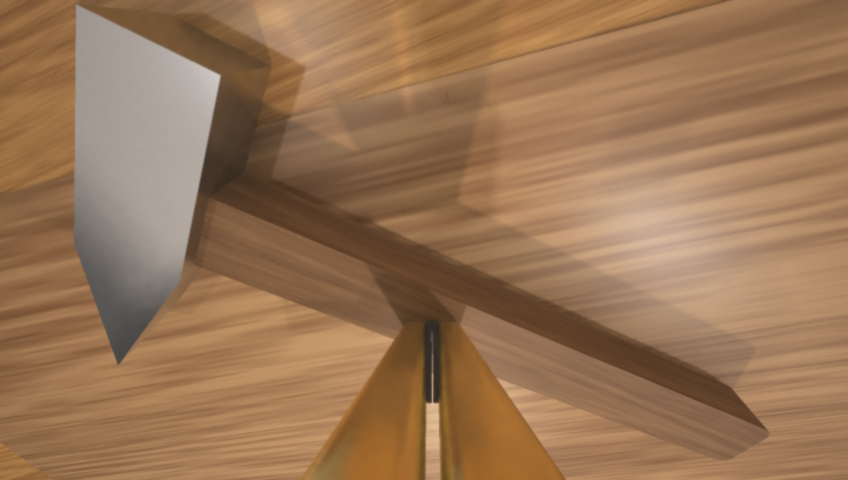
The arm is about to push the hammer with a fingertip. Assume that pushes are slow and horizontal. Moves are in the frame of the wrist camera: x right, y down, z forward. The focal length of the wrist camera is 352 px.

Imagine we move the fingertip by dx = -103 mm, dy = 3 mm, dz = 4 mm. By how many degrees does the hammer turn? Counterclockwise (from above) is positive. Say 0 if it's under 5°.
-14

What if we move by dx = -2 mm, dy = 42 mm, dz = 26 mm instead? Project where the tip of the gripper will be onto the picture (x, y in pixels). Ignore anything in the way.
(424, 433)

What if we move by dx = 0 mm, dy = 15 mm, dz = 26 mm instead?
(430, 353)

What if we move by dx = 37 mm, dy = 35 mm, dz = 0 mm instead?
(575, 462)

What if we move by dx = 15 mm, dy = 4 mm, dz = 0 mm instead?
(489, 342)

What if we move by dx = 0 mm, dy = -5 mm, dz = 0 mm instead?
(432, 308)
